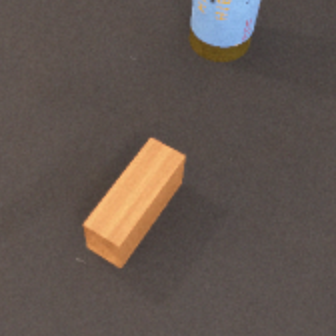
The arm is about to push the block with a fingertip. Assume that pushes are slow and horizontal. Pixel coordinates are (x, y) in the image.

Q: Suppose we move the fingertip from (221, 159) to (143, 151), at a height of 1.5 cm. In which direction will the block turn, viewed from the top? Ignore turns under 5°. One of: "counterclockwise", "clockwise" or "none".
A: counterclockwise

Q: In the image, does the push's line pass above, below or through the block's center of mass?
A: Above it

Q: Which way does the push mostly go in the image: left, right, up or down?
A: left
